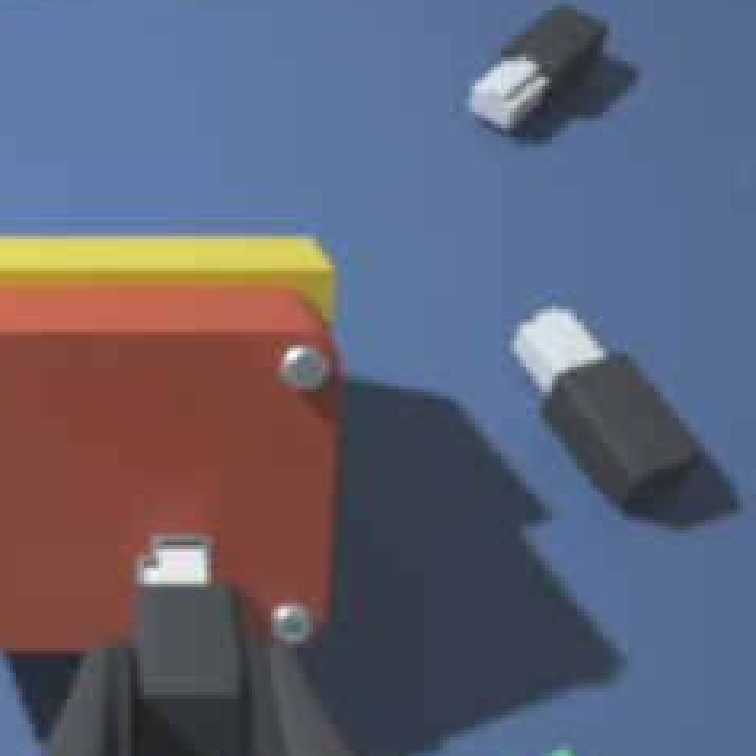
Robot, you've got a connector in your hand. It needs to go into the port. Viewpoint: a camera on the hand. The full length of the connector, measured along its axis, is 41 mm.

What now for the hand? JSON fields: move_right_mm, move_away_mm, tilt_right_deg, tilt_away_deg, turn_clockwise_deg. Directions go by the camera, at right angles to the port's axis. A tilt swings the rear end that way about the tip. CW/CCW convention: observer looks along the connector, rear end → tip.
{"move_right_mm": -0.1, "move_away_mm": -0.1, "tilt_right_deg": 0, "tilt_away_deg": 0, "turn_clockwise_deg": 0}

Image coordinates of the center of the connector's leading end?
(180, 582)

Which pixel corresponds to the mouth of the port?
(180, 576)

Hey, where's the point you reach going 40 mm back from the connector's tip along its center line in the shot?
(191, 741)

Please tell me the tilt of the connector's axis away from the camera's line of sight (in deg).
27.7 deg

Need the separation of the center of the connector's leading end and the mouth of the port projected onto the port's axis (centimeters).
0.2 cm

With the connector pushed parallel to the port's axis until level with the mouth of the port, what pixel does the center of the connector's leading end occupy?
(180, 577)

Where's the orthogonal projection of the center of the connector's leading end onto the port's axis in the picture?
(180, 582)
